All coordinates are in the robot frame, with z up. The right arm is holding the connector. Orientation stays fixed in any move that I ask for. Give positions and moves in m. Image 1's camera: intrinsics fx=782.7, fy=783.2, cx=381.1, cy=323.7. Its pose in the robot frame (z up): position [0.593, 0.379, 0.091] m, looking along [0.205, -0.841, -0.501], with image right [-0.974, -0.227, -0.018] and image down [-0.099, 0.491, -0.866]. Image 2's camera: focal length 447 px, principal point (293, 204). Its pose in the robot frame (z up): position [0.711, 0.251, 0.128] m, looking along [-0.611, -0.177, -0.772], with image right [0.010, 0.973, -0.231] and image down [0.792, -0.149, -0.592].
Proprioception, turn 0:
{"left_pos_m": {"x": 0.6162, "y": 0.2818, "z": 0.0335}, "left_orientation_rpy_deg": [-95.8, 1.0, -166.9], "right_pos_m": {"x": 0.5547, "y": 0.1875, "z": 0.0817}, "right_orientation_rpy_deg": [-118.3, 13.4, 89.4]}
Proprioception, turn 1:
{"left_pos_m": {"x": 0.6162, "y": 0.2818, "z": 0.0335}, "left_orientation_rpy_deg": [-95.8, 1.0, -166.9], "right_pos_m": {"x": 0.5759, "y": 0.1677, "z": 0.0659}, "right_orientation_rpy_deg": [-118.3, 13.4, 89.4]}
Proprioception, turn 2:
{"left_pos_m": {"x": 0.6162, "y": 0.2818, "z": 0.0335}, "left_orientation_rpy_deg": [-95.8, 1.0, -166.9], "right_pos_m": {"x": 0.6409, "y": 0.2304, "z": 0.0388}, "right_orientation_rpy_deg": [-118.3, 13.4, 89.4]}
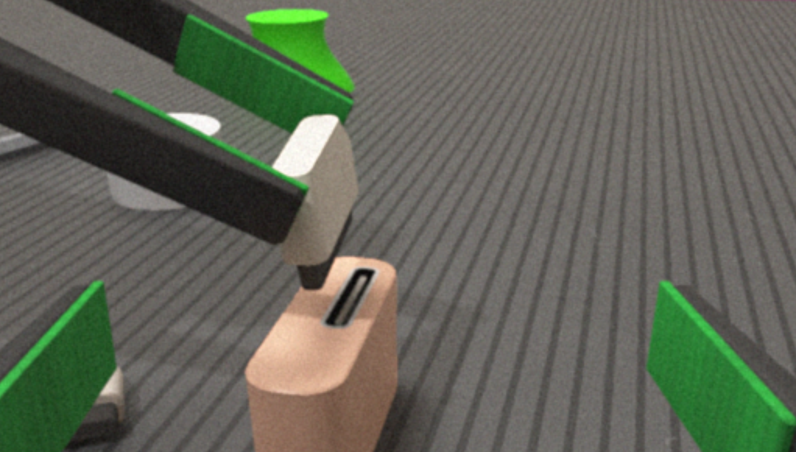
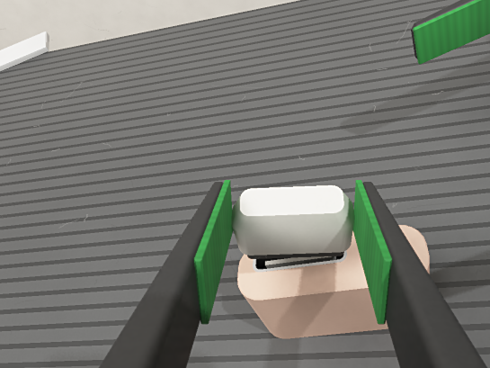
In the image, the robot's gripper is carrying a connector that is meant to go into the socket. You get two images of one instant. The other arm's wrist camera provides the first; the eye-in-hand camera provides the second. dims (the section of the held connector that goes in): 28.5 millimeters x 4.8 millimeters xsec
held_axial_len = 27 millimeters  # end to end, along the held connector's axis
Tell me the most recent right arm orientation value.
[-118.3, 13.4, 89.4]
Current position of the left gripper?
{"x": 0.6162, "y": 0.2818, "z": 0.0335}
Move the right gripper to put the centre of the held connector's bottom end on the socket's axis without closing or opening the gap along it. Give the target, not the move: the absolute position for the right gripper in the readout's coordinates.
{"x": 0.6365, "y": 0.2289, "z": 0.0388}
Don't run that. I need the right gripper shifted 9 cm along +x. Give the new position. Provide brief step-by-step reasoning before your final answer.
Now at {"x": 0.6409, "y": 0.2304, "z": 0.0388}
Move by {"x": 0.0900, "y": 0.0000, "z": 0.0000}
x: 0.6409 + 0.0900 = 0.7309
y: 0.2304 + 0.0000 = 0.2304
z: 0.0388 + 0.0000 = 0.0388
So: {"x": 0.7309, "y": 0.2304, "z": 0.0388}
